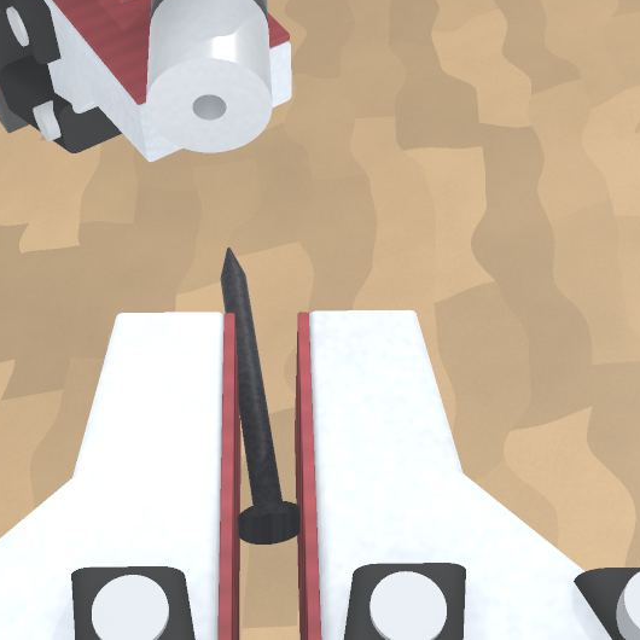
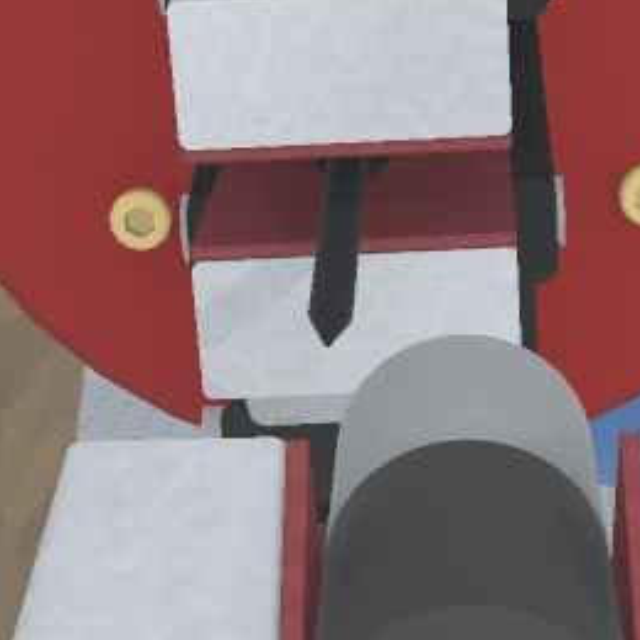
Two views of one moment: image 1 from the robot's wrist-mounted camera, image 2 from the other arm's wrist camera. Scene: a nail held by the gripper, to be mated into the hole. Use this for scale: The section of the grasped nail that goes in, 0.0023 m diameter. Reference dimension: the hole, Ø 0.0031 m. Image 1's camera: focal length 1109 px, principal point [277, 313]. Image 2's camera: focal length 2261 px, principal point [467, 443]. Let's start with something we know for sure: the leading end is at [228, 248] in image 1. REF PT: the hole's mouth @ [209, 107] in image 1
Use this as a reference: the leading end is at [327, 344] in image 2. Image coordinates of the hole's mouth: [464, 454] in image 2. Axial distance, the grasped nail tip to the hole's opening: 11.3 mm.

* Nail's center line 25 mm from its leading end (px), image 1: [266, 496]
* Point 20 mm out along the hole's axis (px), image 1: [209, 279]
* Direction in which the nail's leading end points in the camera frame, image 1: [-0.14, -0.78, 0.60]
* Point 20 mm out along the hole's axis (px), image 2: [461, 305]
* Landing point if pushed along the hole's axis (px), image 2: [315, 431]
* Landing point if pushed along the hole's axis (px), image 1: [227, 159]
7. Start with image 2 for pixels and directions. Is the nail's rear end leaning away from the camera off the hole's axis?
No
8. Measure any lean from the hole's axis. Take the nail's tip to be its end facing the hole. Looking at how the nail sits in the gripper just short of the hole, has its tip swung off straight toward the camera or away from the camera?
Its tip has swung 6° away from the camera.
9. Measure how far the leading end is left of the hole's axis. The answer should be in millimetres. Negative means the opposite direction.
6.7
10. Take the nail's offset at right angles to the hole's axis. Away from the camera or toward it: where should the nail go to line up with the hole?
Away from it
